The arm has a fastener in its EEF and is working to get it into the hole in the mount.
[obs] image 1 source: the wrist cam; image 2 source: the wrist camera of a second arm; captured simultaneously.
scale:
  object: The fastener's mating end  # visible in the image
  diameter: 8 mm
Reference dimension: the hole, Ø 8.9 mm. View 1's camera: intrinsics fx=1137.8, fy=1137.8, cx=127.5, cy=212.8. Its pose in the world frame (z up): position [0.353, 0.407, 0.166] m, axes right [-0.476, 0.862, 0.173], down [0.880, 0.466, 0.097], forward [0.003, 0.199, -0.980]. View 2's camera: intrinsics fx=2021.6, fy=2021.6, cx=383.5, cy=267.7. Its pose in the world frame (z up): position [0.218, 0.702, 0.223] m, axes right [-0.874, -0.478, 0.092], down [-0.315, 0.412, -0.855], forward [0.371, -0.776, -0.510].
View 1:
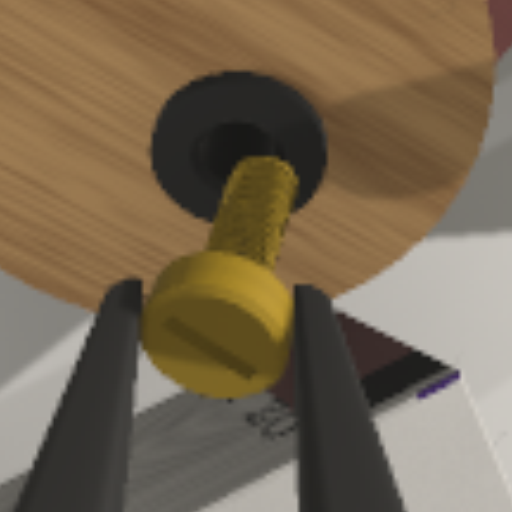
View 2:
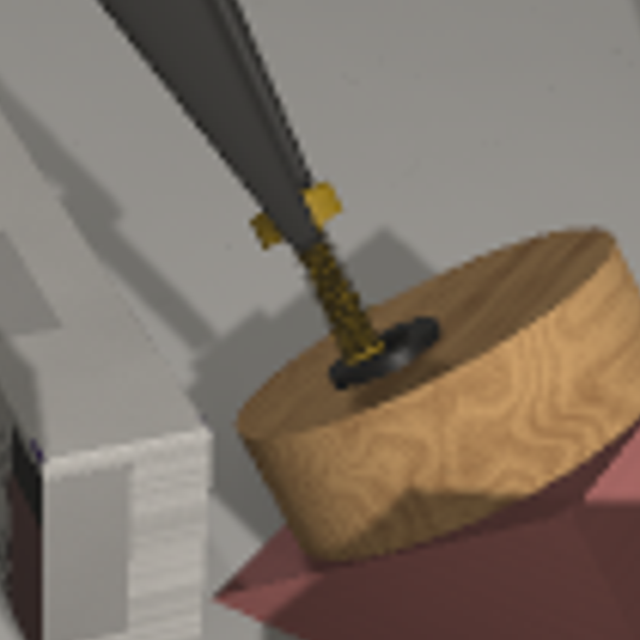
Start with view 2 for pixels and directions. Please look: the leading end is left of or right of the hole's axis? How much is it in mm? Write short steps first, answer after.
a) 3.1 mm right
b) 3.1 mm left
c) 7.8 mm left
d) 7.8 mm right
Leading end at [365, 354], hole at [381, 345]
Gap along the axis ≈ 0.6 mm
Pushed straight in, it lands at [366, 357]
Its miss has a component of 18.4 px left
Scale that way ≈ 5.91 px/mm
Offset = 18.4 / 5.91 = 3.1 mm
So: b
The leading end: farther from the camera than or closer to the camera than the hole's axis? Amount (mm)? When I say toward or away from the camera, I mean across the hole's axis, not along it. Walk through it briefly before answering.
View 2: leading end at [365, 354], hole at [381, 345]
View 1: leading end at [264, 181], hole at [237, 158]
Let g be the gap along the axis, d the offset away from view 2's camera, and s the offset to the right in view 2
s ≈ -3.1 mm
In view 2 it looks 0.0 mm out along the axis: 0.98 g + 0.22 d = 0.0
In view 1 it looks 3.5 mm across the axis (right is positive): -0.98 d - 0.22 s = 3.5
Solving: g = 0.6 mm, d = -2.9 mm
So: 2.9 mm closer
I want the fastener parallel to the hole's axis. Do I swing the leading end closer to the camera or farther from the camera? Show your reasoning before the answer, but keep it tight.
If it were straight, the fastener would be seen about 77° from end-on
It's seen about 85° from end-on
Its tail end leans 85 - 77 = 8° farther from the camera, so its leading end points closer to the camera
So: farther
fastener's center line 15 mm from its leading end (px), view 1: [239, 259]
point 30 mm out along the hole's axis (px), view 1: [214, 334]
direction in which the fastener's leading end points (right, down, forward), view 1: [0.27, -0.59, 0.76]
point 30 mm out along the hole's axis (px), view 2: [300, 190]
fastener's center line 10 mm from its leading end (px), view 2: [338, 301]
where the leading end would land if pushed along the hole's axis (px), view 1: [264, 178]
